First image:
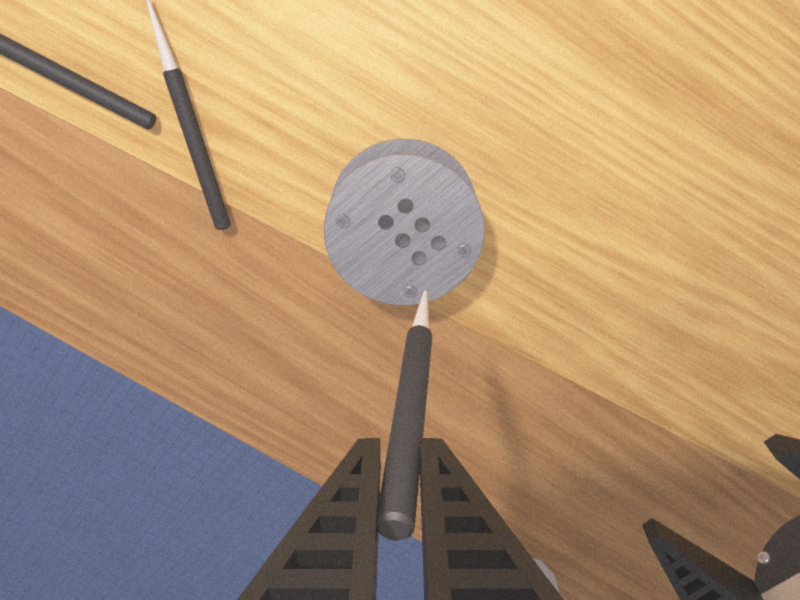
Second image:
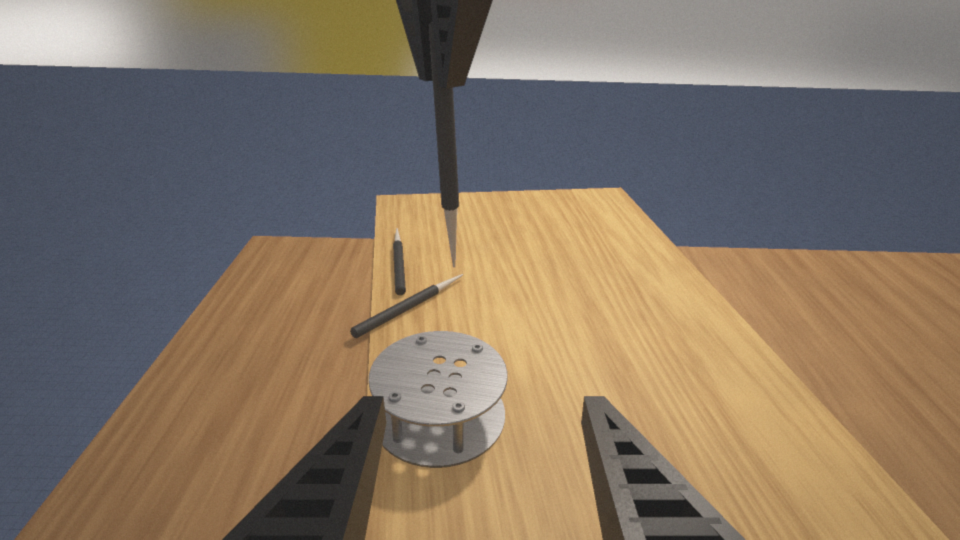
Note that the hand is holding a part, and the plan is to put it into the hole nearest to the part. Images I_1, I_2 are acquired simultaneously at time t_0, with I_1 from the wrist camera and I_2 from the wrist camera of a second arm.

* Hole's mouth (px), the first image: [422, 224]
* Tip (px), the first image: [425, 292]
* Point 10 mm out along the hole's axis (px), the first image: [423, 233]
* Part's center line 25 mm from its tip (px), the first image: [420, 330]
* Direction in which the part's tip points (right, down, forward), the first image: [0.10, -0.47, 0.88]
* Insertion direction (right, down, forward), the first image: [0.00, -0.47, 0.88]
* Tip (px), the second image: [454, 267]
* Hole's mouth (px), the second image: [455, 376]
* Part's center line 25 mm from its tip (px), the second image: [450, 213]
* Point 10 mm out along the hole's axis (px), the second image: [455, 361]
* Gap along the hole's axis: 62.4 mm
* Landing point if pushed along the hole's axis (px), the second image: [454, 375]
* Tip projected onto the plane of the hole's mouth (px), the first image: [419, 224]
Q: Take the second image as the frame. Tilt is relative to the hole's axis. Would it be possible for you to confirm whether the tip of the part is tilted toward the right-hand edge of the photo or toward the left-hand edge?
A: It is tilted toward the right-hand edge.
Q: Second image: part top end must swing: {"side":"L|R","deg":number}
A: {"side":"R","deg":3}
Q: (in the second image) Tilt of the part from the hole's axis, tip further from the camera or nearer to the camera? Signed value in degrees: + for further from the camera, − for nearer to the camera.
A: -4
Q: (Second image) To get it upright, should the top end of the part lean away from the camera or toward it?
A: toward
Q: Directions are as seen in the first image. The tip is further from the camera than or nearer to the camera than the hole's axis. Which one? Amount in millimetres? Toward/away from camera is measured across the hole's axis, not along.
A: 0.1 mm nearer
